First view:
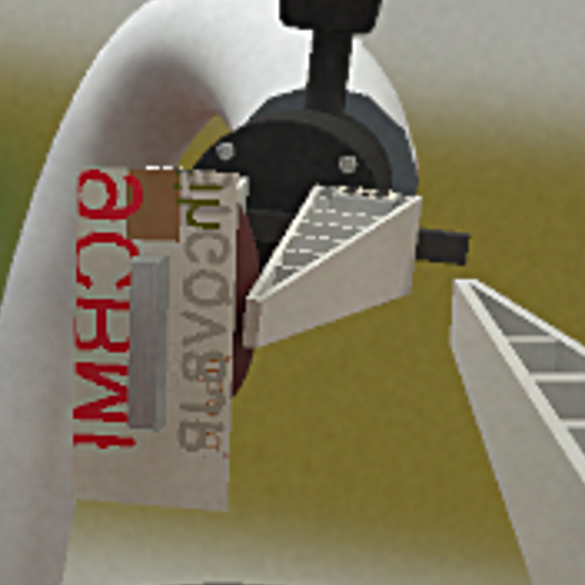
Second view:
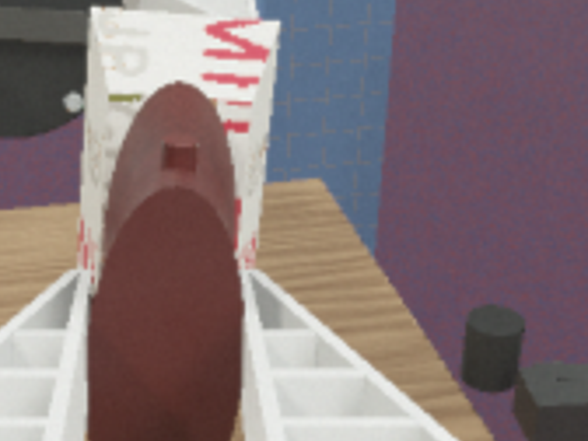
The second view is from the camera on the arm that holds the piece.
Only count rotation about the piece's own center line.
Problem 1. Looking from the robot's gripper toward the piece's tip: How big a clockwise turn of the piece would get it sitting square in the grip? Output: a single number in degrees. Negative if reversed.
-4
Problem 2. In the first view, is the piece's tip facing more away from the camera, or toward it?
Toward
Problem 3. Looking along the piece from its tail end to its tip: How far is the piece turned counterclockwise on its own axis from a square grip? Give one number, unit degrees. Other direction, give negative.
-4
